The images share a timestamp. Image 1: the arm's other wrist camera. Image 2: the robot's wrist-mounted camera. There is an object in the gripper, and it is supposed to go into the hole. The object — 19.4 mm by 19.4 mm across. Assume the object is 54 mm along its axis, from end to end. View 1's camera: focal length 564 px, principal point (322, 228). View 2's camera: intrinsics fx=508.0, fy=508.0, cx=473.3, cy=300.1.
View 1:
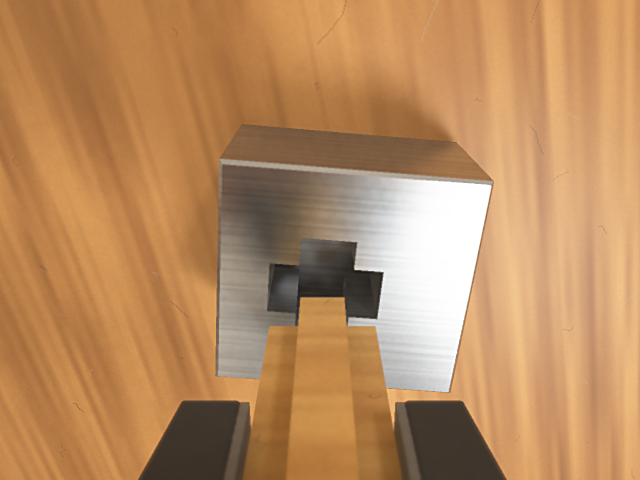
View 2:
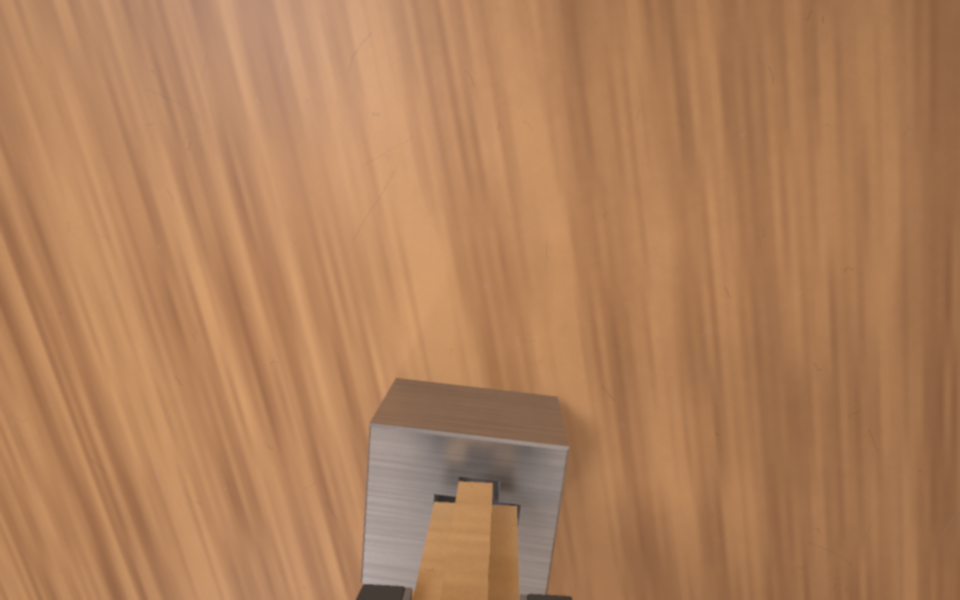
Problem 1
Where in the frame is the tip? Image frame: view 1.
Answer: (322, 342)
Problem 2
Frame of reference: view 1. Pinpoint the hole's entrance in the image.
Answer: (324, 291)
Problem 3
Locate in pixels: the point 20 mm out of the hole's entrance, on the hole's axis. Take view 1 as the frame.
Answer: (325, 350)
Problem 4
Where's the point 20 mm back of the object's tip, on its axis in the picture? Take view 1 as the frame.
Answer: (322, 412)
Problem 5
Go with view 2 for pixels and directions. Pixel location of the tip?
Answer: (475, 517)
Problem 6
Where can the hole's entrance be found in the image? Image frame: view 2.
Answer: (475, 517)
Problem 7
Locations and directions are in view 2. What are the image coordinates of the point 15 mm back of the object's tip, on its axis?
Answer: (470, 564)
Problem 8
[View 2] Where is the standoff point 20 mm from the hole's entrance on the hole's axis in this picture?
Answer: (469, 575)
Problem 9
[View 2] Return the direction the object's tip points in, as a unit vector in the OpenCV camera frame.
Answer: [0.06, -0.25, 0.97]
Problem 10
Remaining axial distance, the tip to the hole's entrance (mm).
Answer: 8 mm
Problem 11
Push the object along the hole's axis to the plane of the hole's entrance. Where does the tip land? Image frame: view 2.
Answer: (477, 496)
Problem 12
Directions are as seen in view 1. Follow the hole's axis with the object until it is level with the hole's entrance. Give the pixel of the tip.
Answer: (322, 319)
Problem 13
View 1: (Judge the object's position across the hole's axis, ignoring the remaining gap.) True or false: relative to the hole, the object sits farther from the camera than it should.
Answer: True
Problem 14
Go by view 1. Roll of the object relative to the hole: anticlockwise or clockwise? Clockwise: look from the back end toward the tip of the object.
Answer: anticlockwise
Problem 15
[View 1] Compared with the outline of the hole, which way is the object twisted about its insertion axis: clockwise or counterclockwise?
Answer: It's twisted counterclockwise.
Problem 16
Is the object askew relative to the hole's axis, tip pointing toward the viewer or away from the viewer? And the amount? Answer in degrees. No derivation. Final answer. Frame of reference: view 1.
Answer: 2° away
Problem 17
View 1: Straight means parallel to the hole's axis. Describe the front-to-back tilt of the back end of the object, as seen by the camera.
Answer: Leaning toward the camera
